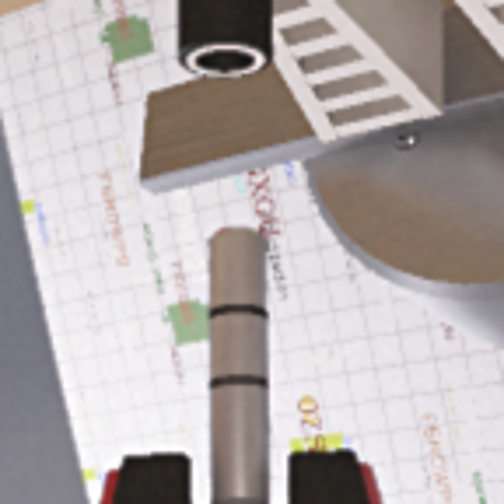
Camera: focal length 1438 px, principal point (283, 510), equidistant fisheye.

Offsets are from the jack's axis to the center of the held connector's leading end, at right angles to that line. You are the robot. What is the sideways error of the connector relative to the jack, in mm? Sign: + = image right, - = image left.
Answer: +1.0 mm
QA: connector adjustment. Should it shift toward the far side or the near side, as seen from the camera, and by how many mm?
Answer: Near side, 2.3 mm
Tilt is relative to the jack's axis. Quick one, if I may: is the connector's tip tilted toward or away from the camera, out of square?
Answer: Away
